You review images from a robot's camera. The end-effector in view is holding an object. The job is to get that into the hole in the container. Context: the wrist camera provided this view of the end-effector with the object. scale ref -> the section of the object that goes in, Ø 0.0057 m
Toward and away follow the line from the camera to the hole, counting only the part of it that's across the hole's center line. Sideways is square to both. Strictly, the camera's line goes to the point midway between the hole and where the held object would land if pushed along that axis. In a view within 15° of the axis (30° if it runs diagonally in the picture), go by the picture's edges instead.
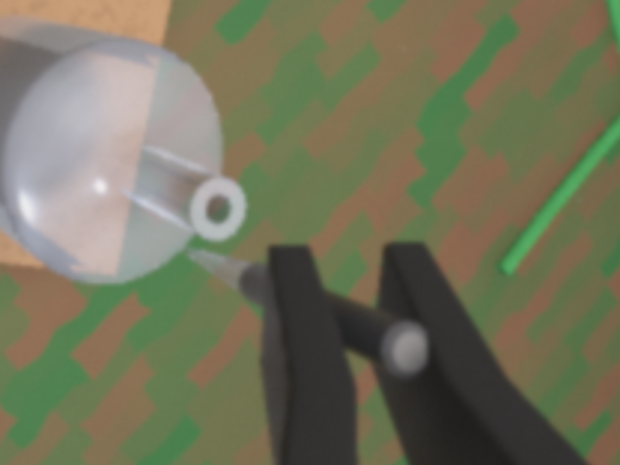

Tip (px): (187, 251)
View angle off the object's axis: 21°
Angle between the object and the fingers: 32°
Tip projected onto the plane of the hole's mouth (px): (171, 242)
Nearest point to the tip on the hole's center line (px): (234, 216)
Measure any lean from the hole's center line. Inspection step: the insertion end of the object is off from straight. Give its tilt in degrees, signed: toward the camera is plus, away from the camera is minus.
-12°
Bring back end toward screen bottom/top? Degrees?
Toward screen bottom, 3°
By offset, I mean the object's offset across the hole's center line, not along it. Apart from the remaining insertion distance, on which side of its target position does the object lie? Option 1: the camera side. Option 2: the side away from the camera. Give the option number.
1
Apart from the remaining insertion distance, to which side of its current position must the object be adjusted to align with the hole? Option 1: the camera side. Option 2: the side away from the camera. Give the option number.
2
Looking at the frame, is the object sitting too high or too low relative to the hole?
Too low
